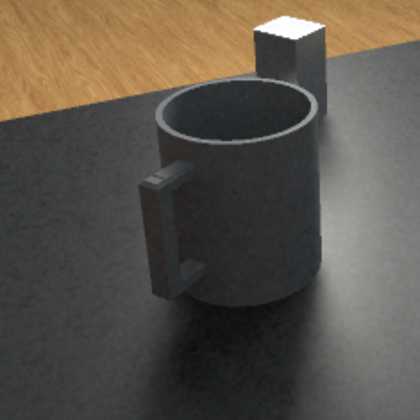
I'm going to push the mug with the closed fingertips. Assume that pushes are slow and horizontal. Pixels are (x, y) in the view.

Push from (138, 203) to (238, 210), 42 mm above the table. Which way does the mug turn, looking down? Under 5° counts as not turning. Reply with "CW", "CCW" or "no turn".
CCW
